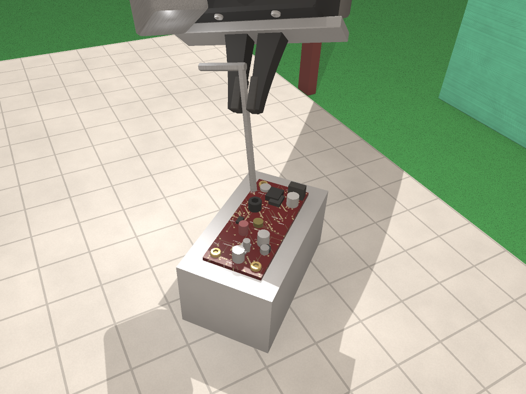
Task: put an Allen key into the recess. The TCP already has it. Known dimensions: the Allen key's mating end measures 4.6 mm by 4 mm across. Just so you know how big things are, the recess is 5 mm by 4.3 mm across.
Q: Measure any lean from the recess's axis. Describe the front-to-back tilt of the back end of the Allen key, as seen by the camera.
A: Leaning away from the camera
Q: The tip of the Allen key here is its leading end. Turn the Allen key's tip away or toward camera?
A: away
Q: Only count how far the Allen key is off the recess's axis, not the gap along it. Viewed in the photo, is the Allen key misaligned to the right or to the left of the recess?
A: Left
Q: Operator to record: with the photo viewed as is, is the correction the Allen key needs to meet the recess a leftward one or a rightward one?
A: Rightward
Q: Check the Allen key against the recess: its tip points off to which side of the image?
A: Right
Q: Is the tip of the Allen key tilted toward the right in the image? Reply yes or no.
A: yes
